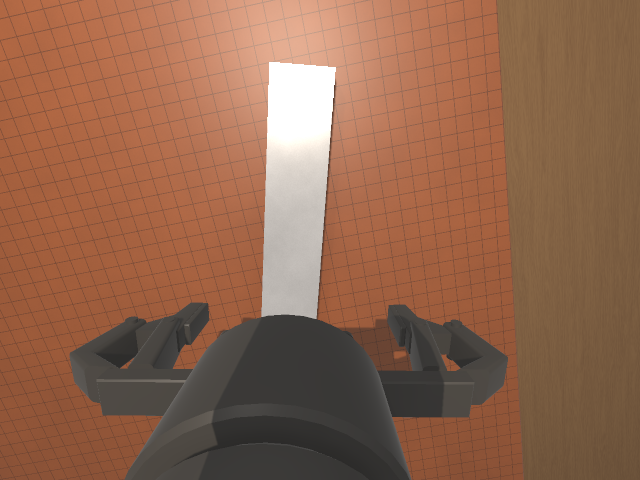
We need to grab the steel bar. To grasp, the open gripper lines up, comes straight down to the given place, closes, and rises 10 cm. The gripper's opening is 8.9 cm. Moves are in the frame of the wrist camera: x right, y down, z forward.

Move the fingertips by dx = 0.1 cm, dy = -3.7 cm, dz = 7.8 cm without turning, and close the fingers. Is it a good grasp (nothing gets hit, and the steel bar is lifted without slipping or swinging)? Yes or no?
Yes
